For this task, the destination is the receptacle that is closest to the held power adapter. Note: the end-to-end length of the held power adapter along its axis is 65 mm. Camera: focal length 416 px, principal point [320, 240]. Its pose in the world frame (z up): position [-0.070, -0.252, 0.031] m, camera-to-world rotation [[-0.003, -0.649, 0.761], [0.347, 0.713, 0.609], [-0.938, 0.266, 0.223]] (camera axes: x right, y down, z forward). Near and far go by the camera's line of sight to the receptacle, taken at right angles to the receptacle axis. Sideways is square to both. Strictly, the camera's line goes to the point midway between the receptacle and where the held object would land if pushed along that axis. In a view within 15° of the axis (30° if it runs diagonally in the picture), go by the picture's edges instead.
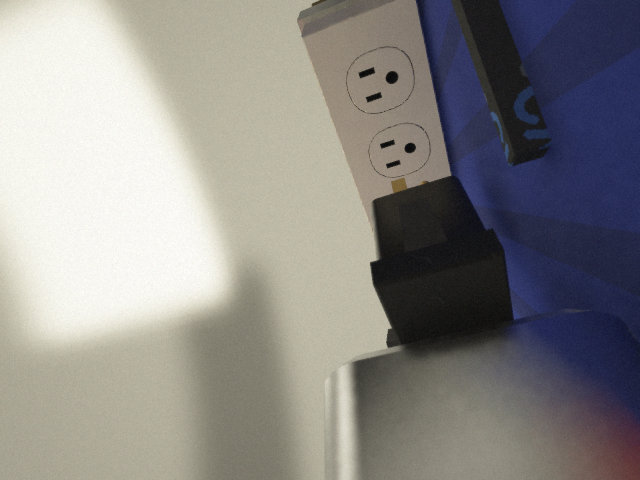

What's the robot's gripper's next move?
Tilt the held power adapter's tail end 3° to the far side, pivoting on its tip. Move the held power adapter 0.8 mm to the far side. Then push it straight in.
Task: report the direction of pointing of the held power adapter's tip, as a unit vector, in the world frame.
[0.99, 0.11, -0.01]
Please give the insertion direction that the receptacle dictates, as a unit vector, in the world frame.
[1.00, 0.06, 0.00]
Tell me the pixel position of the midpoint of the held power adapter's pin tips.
[412, 188]
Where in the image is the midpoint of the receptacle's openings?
[399, 151]
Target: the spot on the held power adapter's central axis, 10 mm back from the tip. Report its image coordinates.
[415, 199]
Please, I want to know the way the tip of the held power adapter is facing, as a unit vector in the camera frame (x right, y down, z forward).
[0.04, -0.56, 0.82]
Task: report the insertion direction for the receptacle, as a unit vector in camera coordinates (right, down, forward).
[0.02, -0.60, 0.80]
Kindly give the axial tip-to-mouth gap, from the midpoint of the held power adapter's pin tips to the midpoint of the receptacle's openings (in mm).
41.9
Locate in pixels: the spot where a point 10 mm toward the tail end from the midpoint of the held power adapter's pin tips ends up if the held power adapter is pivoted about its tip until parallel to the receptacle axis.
[415, 199]
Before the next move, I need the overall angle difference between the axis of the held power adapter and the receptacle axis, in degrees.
3
